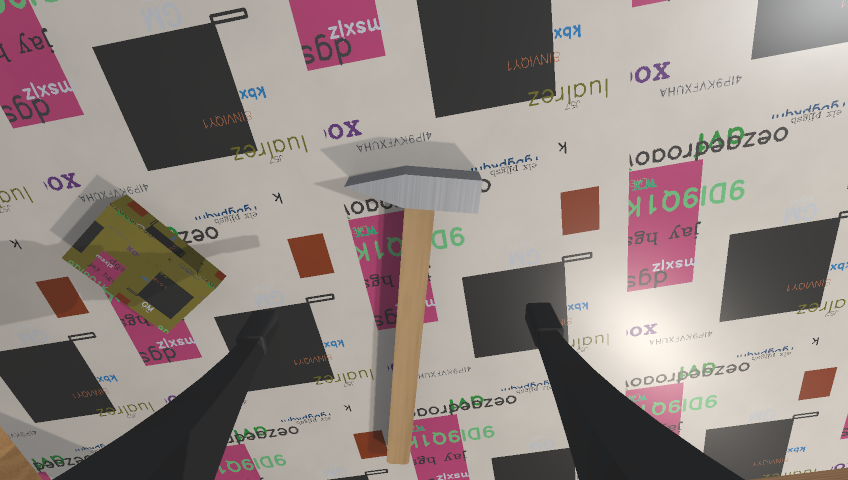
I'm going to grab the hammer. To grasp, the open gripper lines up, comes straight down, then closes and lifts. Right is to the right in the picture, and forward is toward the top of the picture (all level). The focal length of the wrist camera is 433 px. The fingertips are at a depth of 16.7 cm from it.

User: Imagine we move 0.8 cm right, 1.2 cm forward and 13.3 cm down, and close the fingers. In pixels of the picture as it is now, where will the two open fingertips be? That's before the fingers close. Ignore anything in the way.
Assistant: (348, 185) and (494, 181)

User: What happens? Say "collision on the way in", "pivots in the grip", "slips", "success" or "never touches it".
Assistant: success
